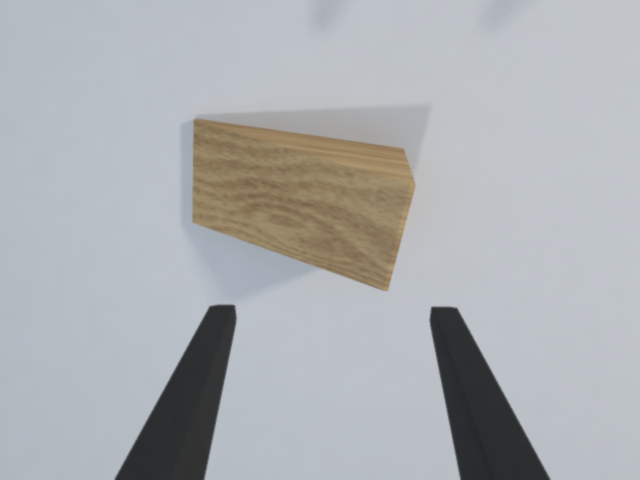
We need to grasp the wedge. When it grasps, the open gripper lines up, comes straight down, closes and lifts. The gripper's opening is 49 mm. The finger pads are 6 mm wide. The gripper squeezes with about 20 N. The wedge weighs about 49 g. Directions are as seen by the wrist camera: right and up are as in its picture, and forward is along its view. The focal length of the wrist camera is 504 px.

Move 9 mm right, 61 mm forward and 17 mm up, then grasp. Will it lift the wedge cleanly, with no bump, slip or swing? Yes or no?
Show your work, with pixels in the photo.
Open fingertips: [286, 243] and [417, 244]
Their height above the table: 39 mm
Way in: clear.
Between the pads: nothing. They close 3 mm short of it.
Answer: No
